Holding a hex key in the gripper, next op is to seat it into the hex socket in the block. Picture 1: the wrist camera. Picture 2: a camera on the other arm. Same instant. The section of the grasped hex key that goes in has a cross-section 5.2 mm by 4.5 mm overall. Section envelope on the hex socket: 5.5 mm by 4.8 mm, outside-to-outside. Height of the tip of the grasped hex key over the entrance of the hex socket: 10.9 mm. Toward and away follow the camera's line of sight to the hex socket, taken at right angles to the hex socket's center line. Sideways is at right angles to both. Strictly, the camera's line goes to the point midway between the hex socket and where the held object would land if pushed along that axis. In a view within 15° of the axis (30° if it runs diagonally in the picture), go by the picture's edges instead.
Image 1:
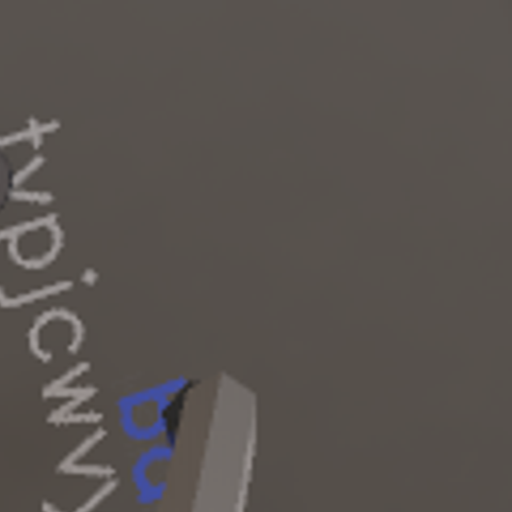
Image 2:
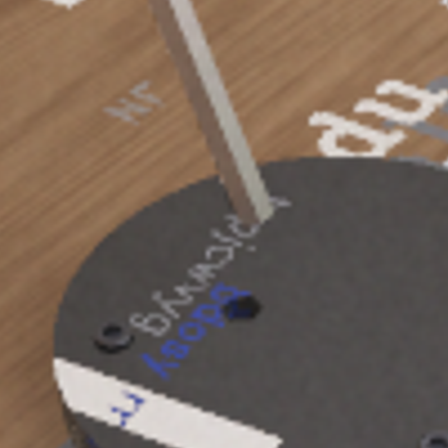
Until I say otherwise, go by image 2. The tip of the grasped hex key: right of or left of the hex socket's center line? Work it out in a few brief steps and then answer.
Tip at (257, 219), hex socket at (241, 308)
Gap along the axis ≈ 10.9 mm
Pushed straight in, it lands at (261, 284)
Its miss has a component of 21.6 px right
Scale that way ≈ 7.67 px/mm
Offset = 21.6 / 7.67 = 2.8 mm
So: right

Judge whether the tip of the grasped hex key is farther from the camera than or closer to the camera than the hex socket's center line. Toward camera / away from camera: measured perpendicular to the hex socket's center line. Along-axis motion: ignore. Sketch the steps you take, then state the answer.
Image 2: tip at (257, 219), hex socket at (241, 308)
Image 1: tip at (222, 410), hex socket at (198, 419)
Let g be the gap along the axis, d the offset away from image 2's camera, and s the offset to the right in image 2
s ≈ 2.8 mm
In image 2 it looks 11.3 mm out along the axis: 0.76 g + 0.65 d - 0.01 s = 11.3
In image 1 it looks 0.4 mm out along the axis: 0.46 g - 0.86 d - 0.22 s = 0.4
Solving: g = 10.9 mm, d = 4.7 mm
So: farther

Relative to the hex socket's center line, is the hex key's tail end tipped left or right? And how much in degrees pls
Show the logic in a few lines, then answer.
Tip at (257, 219)
20 mm back along its center line: (200, 79)
If it were straight, that would be at (248, 86)
The difference has a component of 48.0 px left
At about 8.26 px/mm, that's 48.0 / 8.26 = 5.8 mm
Its tail end leans asin(5.8 / 20) = 17° that way, so its tip points right
So: left, 17°

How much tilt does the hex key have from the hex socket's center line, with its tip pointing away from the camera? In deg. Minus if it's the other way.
-14

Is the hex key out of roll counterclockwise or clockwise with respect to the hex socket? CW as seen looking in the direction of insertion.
clockwise

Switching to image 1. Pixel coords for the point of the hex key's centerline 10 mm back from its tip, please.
(205, 491)

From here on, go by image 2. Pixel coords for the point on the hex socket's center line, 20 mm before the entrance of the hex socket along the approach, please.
(232, 183)

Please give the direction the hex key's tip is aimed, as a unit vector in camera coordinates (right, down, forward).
[0.32, 0.85, 0.41]

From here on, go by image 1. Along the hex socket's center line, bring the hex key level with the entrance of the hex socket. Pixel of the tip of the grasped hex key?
(179, 343)
